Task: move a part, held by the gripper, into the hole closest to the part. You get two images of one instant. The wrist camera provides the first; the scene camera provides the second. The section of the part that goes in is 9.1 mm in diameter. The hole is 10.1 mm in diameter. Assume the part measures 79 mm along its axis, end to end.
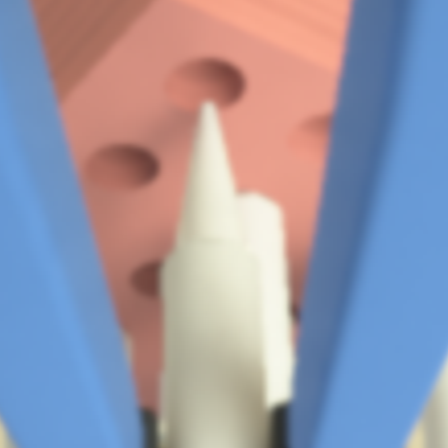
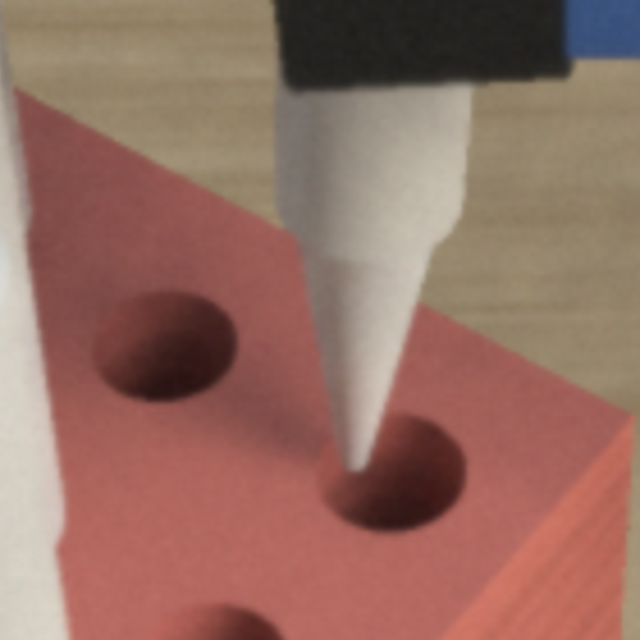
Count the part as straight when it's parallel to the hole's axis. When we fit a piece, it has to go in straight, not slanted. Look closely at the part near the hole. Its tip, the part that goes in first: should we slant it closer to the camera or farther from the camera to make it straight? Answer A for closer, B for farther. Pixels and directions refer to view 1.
A
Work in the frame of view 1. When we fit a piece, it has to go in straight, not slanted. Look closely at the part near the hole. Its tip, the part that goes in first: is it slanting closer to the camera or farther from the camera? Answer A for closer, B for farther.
B
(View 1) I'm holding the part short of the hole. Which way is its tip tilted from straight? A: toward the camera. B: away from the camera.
B
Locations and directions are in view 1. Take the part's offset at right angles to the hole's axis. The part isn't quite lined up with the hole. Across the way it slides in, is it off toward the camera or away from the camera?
away
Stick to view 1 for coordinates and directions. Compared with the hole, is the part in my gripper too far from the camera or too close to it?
It's too far from the camera.
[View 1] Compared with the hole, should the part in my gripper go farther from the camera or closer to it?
It should go closer to the camera.
